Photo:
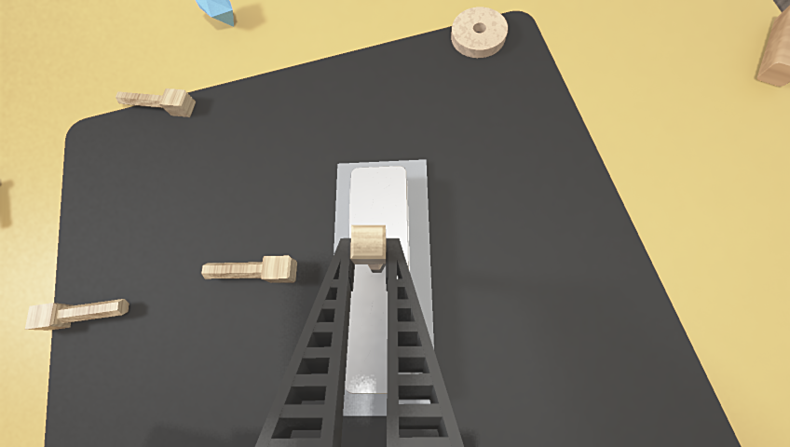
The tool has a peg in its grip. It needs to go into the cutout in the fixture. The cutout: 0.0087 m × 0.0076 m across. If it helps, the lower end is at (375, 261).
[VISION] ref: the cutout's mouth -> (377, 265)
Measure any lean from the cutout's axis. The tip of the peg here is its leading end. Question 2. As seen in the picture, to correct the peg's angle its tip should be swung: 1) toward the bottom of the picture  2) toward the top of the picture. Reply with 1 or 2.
1
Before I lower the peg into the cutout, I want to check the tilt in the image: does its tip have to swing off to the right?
Yes
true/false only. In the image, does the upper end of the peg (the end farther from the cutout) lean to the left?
false
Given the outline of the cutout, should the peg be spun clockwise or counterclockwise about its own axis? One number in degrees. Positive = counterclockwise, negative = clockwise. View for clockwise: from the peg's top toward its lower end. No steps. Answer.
0
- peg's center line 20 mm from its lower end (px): (372, 254)
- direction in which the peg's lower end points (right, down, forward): [0.00, 0.25, 0.97]
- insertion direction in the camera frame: [0.08, 0.32, 0.94]
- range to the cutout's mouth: 18.1 cm
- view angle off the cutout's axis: 14 deg
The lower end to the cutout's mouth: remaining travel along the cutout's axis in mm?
Unclear when looking along the axis: about 1 to 20 mm. A look from the side would help.
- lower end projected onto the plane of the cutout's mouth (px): (377, 265)
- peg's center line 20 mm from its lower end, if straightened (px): (368, 250)
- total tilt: 6 deg
